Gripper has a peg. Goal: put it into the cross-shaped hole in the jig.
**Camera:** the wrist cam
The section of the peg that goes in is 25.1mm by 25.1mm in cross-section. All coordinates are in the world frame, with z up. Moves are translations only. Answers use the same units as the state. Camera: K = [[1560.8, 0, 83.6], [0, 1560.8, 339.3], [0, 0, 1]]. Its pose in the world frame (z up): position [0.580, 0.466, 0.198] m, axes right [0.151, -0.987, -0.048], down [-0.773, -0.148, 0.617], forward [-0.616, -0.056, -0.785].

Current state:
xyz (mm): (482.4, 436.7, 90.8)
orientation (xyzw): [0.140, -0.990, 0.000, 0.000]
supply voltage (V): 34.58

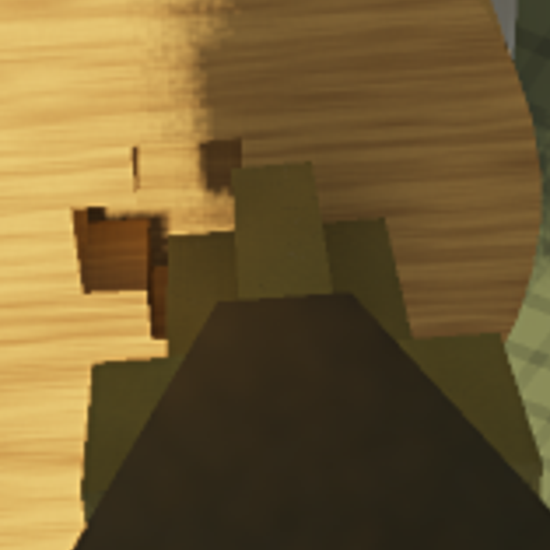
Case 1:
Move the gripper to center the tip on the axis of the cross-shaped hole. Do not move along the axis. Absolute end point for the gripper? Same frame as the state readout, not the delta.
(479.8, 446.3, 90.8)
